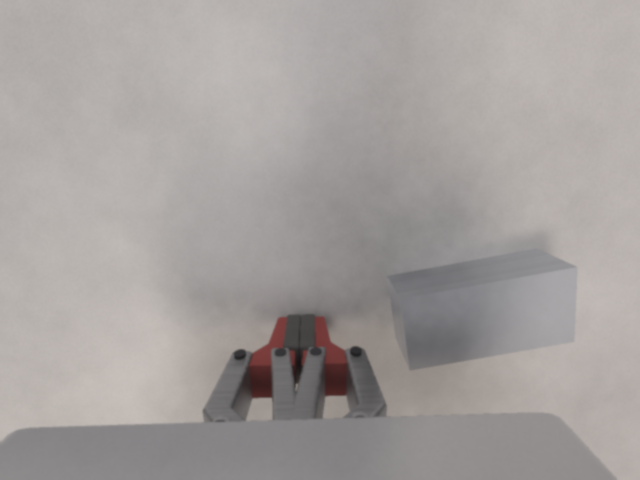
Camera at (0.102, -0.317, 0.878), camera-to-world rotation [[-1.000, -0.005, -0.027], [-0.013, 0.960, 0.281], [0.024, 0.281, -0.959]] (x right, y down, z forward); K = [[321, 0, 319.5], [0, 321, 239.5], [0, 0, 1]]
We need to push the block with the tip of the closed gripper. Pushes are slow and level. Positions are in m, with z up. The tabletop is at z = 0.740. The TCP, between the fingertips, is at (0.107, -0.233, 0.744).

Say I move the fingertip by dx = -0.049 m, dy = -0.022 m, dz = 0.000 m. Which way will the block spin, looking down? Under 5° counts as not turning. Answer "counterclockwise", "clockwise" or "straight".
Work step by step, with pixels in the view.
The push goes from (301, 330) to (408, 288).
In the view, it goes mostly right.
The center of mass is at (475, 307). Projected to the push's height, it's at (467, 299).
The push's line passes above the center of mass.
Pushing right, above the center of mass, turns it clockwise.
Answer: clockwise
